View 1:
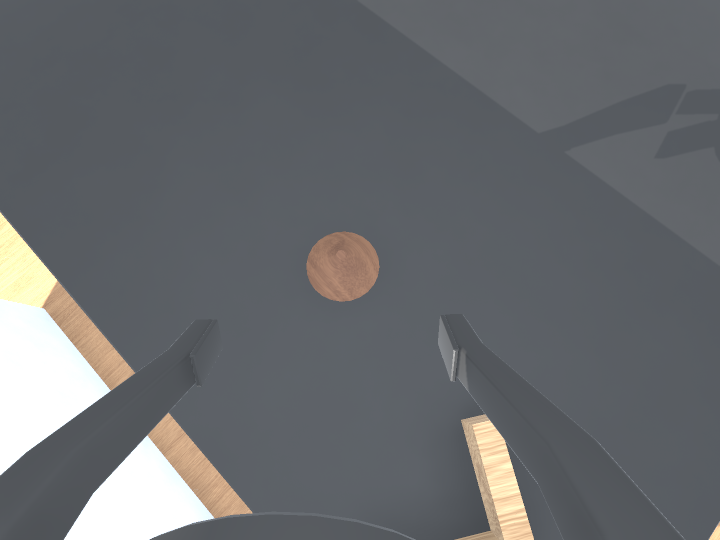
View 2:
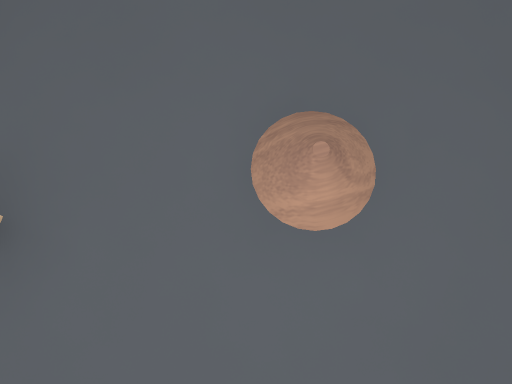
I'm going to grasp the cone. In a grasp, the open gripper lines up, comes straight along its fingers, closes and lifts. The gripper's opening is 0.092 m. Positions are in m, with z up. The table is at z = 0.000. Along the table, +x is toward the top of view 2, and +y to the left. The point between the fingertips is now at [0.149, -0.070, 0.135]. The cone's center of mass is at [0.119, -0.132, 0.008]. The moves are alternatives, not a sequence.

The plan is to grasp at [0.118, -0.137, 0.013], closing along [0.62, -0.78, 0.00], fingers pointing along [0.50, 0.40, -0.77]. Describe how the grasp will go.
It slips out of the fingers as they lift.

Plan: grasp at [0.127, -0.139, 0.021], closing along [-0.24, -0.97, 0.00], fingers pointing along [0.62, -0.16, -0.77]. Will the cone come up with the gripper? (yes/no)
no

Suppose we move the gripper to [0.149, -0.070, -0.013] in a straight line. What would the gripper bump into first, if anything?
The table
